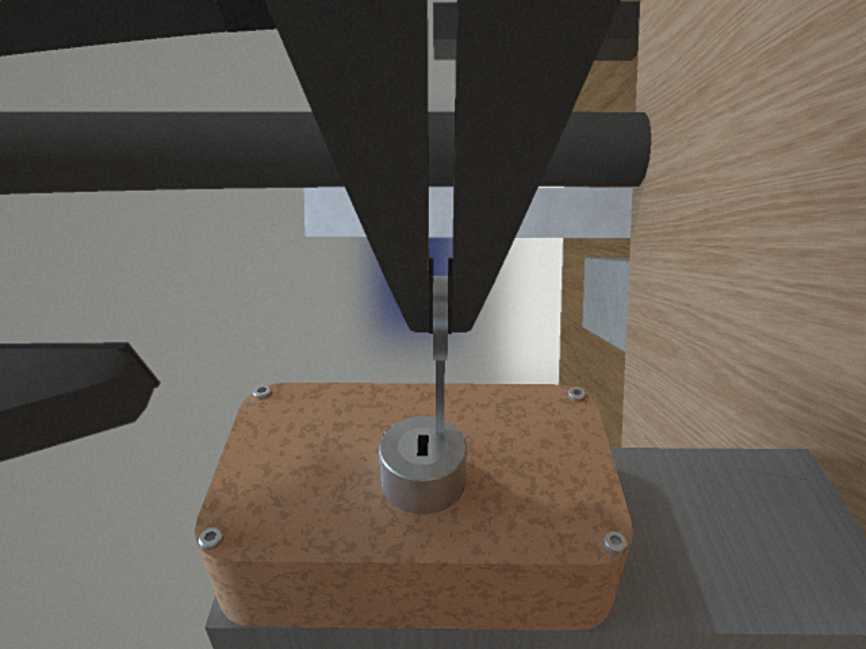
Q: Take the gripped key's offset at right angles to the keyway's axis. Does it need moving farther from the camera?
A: No.
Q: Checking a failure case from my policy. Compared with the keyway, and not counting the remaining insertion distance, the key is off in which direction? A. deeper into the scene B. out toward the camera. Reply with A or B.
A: A
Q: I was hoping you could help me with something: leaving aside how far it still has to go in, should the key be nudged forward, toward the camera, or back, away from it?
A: forward
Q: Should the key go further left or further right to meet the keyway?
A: left
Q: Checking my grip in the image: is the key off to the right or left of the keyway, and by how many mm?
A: Right, 4 mm
